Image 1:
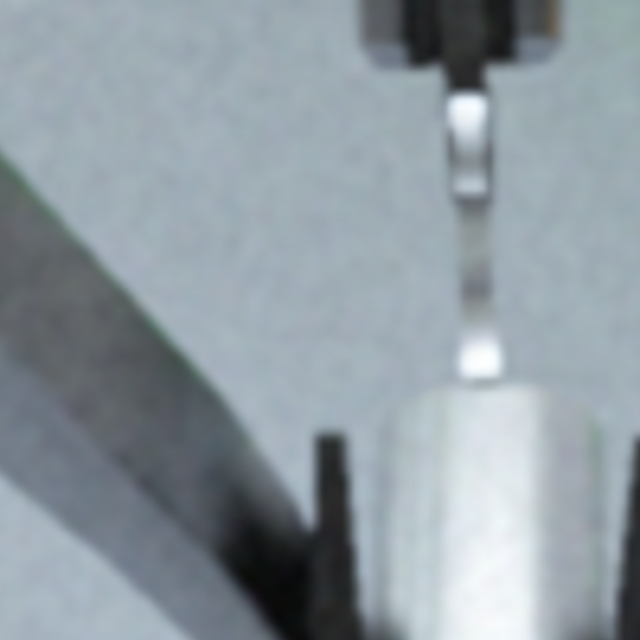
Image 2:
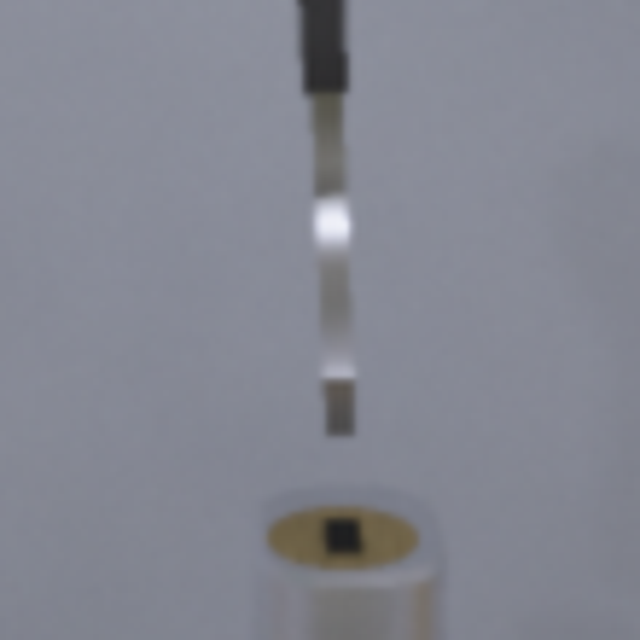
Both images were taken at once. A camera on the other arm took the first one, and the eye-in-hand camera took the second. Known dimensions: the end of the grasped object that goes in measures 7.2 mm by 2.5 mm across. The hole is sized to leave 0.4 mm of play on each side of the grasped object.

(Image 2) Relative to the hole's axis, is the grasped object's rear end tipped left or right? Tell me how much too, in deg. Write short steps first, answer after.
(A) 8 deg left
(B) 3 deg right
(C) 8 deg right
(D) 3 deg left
Tip at (341, 431)
30 mm back along its center line: (326, 83)
If it were straight, that would be at (345, 83)
The difference has a component of 18.9 px left
At about 12.46 px/mm, that's 18.9 / 12.46 = 1.5 mm
Its rear end leans asin(1.5 / 30) = 3° that way, so its tip points right
Answer: D
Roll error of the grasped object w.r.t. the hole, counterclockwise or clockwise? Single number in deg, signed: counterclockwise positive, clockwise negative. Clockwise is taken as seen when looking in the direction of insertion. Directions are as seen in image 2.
-3
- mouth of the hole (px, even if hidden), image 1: (482, 467)
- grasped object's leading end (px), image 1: (482, 390)
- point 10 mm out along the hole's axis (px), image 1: (484, 371)
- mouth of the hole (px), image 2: (342, 537)
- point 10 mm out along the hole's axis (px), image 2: (344, 428)
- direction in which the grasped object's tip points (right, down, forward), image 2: [0.04, 0.94, 0.33]
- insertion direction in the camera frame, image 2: [-0.01, 0.95, 0.32]
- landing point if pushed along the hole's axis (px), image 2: (339, 531)
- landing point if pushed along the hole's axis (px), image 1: (480, 480)
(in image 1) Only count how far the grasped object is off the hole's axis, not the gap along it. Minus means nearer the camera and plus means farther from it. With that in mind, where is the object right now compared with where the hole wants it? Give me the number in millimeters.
+1.2 mm
